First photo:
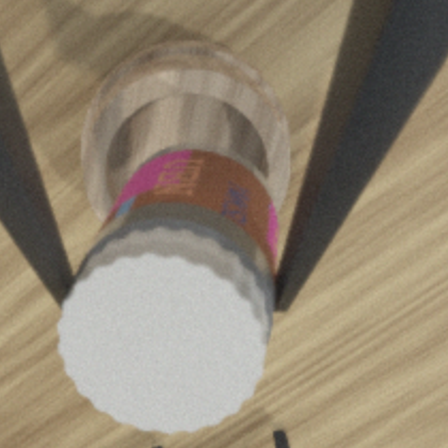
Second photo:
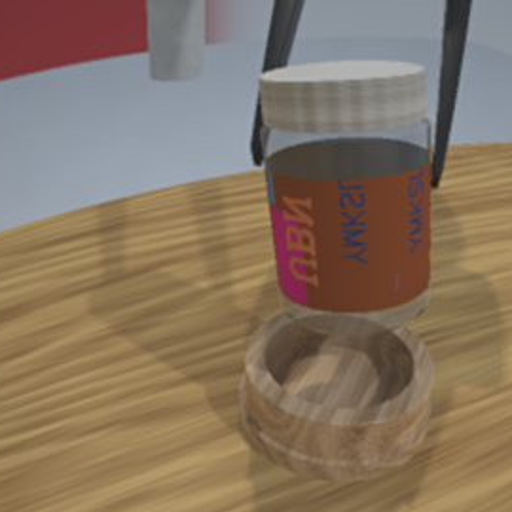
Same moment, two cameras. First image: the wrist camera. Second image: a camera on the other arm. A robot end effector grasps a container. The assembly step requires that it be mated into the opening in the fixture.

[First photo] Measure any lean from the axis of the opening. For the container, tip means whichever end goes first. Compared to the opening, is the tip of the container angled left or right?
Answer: Right.

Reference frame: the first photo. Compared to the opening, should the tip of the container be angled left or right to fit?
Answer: Left.

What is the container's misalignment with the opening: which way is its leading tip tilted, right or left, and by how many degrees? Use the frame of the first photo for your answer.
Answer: Right, 8 degrees

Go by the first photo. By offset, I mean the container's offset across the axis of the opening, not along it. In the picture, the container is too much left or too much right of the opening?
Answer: Too much right

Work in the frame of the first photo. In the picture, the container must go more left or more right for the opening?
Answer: More left

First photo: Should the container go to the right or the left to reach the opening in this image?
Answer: The left

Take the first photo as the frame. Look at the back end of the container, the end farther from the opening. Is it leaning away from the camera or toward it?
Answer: Toward it

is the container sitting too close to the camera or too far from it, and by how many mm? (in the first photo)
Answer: too far from the camera, 2.8 mm

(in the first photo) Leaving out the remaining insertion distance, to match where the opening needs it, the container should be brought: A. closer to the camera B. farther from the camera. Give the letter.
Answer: A
